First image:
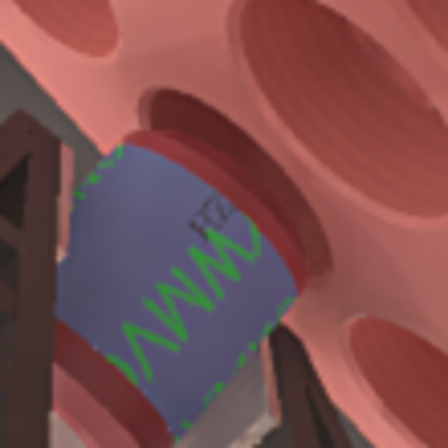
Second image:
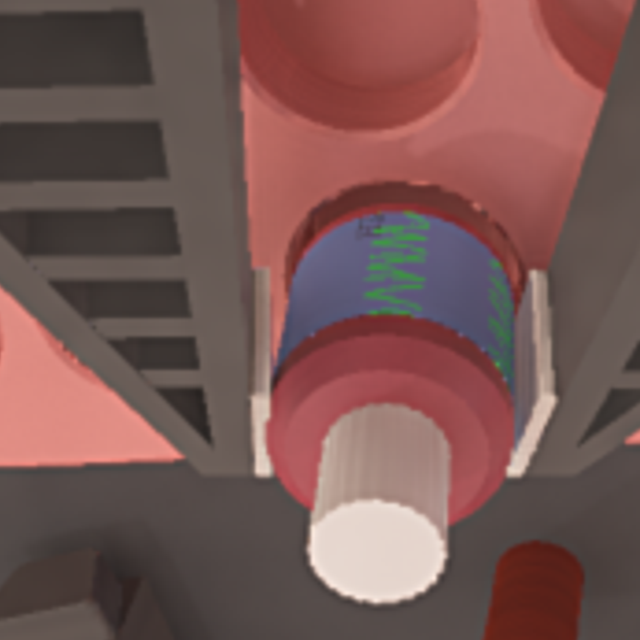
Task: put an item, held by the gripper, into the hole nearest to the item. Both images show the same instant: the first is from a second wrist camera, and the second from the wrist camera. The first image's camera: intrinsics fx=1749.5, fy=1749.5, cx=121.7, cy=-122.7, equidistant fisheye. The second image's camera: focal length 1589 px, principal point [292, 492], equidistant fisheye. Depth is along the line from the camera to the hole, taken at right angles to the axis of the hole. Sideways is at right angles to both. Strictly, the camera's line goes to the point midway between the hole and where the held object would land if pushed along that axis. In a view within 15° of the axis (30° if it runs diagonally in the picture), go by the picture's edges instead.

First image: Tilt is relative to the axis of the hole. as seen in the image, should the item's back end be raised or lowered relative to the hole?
it should be raised.
